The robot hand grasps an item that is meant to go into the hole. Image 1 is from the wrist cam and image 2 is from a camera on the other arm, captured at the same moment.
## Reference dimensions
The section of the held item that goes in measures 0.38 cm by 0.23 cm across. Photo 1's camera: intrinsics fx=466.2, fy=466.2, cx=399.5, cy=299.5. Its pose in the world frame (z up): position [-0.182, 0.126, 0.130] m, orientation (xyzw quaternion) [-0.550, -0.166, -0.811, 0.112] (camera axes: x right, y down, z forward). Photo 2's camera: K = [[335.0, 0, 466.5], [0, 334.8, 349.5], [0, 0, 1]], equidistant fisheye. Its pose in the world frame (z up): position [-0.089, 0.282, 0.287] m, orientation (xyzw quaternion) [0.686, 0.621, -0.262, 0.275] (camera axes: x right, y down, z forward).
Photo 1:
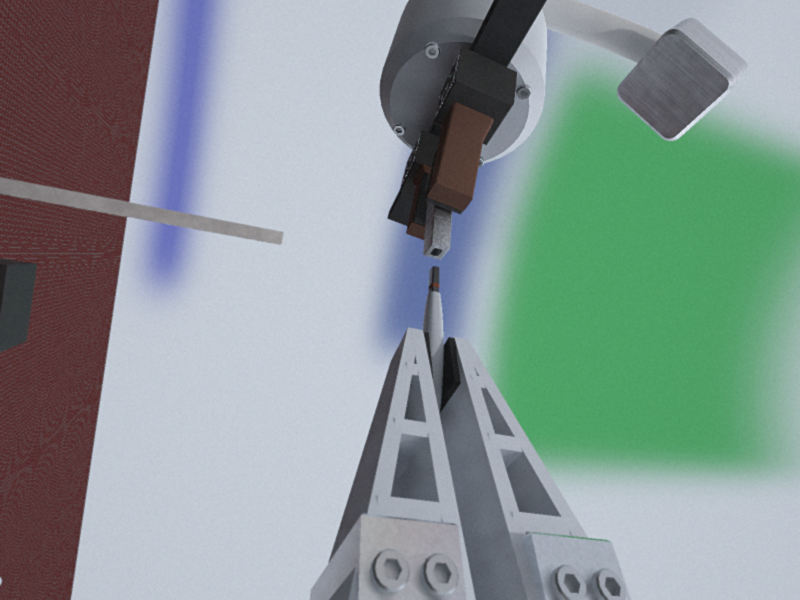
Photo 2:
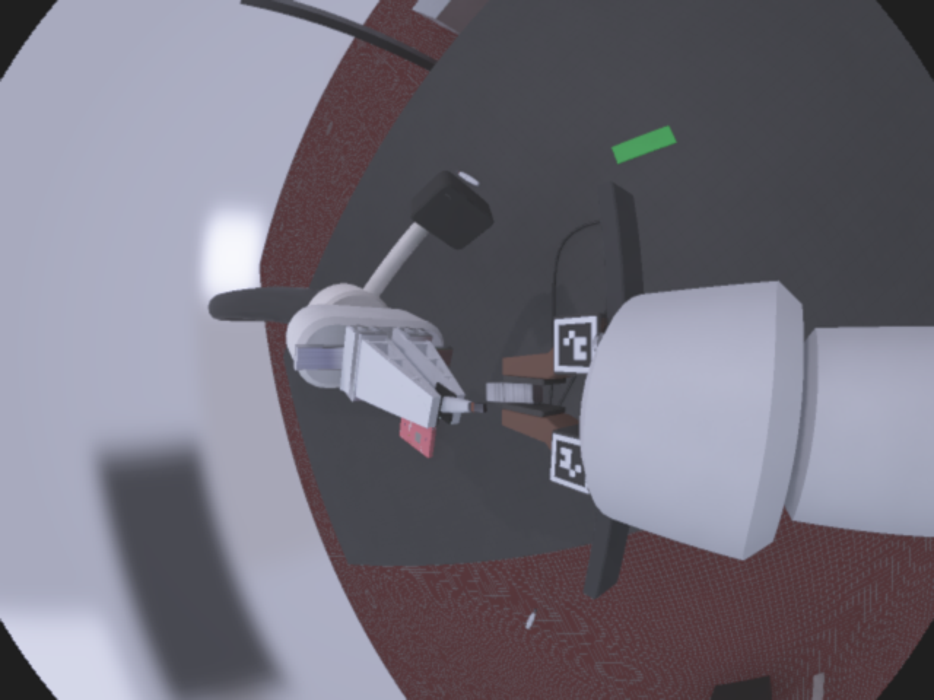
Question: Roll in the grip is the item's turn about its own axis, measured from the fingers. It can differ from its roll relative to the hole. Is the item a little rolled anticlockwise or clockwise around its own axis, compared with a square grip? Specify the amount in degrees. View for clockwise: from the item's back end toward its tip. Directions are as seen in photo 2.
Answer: Unclear from this view: somewhere between 20° clockwise and 13° anticlockwise. I'd look again from closer, or from another side.

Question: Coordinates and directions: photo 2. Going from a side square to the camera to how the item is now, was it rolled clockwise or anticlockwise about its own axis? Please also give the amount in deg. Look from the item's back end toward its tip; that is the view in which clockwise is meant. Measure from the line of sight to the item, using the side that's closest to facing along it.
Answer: Hard to tell from this view: somewhere between 23° clockwise and 27° anticlockwise. I'd look again from closer, or from another side.

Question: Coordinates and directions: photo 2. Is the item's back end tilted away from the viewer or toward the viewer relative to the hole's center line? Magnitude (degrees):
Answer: toward, 2°

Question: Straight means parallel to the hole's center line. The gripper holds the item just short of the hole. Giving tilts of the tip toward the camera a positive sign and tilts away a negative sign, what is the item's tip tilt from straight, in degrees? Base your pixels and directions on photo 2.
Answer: -2°

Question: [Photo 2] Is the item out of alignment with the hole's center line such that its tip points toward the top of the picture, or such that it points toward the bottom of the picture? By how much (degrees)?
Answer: 0°

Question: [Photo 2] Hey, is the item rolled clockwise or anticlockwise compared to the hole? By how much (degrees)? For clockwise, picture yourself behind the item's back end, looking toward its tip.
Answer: Can't tell exactly from this view: somewhere between 17° clockwise and 16° anticlockwise. I'd look again from closer, or from another side.

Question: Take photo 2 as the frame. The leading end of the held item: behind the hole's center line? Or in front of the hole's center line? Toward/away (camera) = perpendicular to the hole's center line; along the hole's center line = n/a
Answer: in front
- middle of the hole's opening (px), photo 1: (436, 252)
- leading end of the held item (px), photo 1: (434, 269)
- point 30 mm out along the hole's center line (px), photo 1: (429, 348)
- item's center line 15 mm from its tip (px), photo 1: (433, 313)
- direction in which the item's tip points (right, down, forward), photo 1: [0.06, -0.91, 0.42]
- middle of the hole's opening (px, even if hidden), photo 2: (491, 391)
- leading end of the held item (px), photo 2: (485, 407)
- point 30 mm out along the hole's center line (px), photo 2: (447, 390)
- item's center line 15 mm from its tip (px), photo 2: (461, 405)
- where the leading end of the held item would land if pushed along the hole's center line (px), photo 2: (488, 408)
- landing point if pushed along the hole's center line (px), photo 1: (434, 263)

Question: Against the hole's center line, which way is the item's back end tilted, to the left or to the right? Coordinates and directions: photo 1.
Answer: right

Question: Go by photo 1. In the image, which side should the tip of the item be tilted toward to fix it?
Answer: Right
